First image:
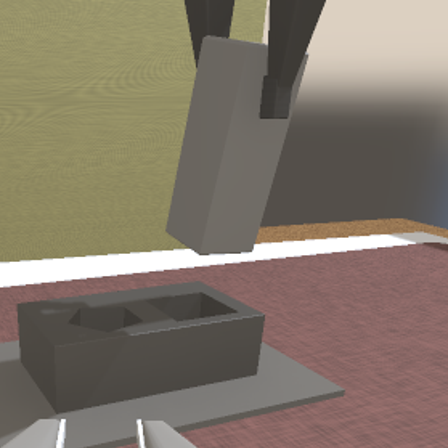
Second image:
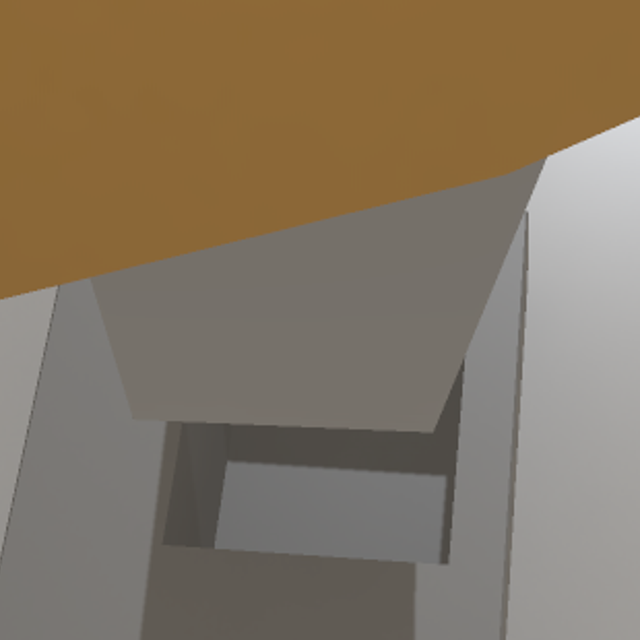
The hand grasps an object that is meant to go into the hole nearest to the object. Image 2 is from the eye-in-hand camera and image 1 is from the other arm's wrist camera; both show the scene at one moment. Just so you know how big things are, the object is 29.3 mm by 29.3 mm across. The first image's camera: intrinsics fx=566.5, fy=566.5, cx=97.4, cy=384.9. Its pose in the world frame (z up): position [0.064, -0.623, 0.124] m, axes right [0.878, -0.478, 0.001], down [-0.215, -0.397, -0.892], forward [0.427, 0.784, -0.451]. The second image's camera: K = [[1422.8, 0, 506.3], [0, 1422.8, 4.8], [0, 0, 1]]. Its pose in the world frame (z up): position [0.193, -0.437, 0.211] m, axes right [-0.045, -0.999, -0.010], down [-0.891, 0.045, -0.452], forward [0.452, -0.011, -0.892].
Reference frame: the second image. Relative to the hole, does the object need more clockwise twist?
Yes.
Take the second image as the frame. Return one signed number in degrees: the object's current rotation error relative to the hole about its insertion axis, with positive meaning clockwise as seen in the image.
-3
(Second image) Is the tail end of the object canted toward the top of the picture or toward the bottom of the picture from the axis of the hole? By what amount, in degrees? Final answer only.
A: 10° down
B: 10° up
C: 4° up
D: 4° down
C
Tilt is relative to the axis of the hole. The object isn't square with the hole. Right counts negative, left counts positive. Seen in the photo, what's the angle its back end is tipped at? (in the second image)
-9°
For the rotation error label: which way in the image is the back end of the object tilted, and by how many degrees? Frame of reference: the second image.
Right, 9°
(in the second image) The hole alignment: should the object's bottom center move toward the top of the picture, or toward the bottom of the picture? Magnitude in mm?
down, 6.6 mm
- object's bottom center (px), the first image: (207, 243)
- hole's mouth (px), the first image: (190, 305)
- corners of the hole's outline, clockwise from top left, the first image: (144, 299), (201, 292), (239, 312), (177, 321)
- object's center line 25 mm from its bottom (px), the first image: (220, 188)
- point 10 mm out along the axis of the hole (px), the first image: (191, 285)
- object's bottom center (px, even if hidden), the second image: (297, 287)
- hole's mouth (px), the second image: (322, 407)
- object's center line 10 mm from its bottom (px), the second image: (299, 253)
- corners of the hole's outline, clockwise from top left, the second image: (208, 265), (471, 281), (448, 564), (162, 544)
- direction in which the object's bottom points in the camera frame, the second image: [-0.15, 0.50, 0.85]
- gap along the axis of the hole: 29.7 mm
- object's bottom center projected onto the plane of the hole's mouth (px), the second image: (331, 353)
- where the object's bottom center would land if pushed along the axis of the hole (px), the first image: (202, 304)
